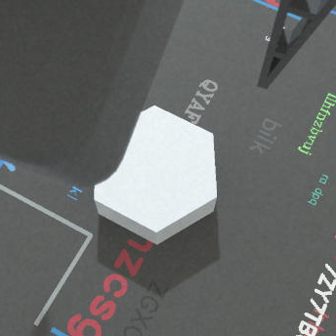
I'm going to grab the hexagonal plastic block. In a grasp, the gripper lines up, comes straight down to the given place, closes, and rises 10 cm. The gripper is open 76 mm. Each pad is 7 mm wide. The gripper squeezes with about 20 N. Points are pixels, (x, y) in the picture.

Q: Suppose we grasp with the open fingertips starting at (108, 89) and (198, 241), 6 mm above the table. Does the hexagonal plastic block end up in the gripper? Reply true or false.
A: true
